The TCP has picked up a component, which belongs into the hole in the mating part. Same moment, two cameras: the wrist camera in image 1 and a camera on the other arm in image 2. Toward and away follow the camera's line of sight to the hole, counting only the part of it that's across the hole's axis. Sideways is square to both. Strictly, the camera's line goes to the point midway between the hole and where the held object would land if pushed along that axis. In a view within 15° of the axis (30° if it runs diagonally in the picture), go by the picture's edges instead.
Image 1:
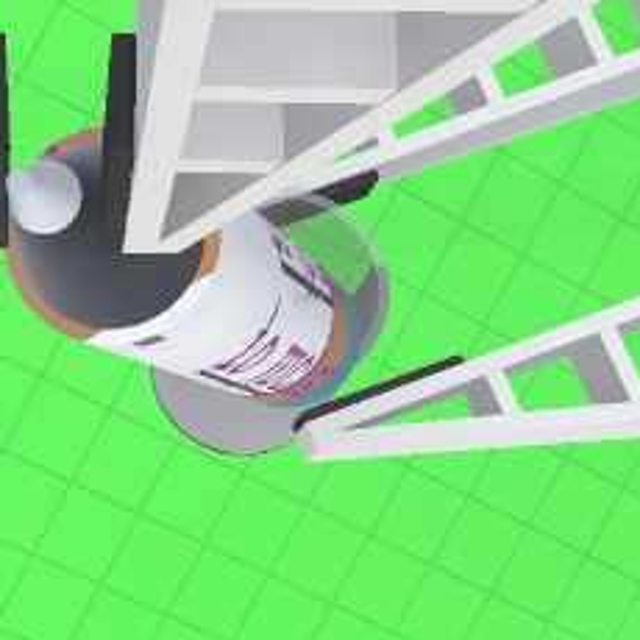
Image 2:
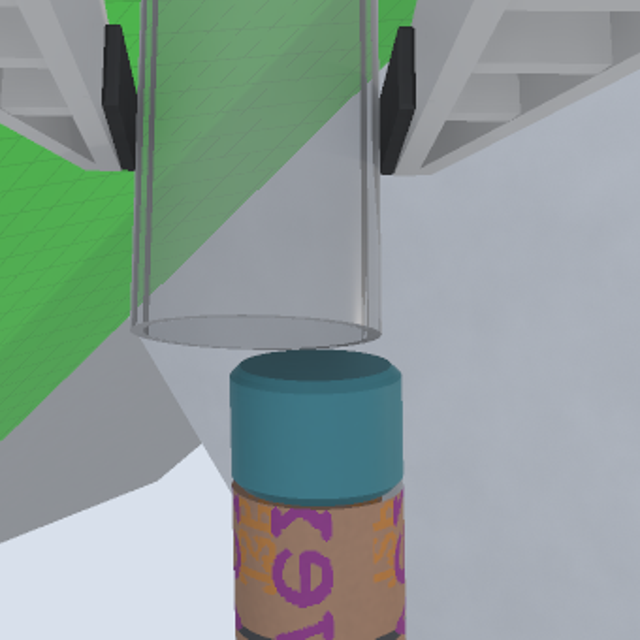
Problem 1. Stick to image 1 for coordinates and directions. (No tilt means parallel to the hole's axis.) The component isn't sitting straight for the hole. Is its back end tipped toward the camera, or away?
Toward
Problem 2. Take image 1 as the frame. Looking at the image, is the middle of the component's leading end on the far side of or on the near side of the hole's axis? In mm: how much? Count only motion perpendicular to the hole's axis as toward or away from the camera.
5.5 mm to the near side
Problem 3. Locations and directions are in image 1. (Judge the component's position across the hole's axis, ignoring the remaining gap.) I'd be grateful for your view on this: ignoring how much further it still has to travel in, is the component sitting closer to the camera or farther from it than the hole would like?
closer
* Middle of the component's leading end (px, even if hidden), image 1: (288, 334)
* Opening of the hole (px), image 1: (285, 286)
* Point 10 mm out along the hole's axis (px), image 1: (298, 263)
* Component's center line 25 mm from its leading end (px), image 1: (252, 314)
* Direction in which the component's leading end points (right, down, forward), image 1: [0.32, 0.13, 0.94]
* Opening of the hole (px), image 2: (255, 333)
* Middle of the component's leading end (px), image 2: (314, 364)
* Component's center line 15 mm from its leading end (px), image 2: (317, 516)
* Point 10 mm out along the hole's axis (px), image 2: (253, 440)
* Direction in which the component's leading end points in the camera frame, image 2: [-0.03, -1.00, -0.06]
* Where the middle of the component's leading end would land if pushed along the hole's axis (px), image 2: (314, 338)
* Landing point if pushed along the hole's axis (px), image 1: (285, 340)
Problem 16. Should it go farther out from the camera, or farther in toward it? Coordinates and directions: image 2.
Farther in toward the camera, 2.6 mm.
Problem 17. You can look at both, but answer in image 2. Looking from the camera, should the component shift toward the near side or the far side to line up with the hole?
Near side
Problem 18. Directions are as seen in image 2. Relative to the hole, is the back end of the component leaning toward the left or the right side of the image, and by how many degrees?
Toward the right side, 1.5 degrees
